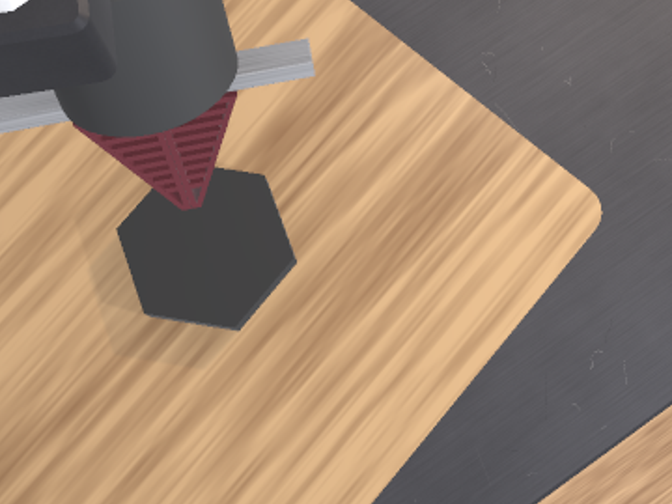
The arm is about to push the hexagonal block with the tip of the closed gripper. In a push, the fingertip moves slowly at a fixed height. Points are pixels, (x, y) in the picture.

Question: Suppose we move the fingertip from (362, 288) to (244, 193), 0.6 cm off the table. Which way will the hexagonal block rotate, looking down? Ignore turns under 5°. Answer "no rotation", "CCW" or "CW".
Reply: CCW
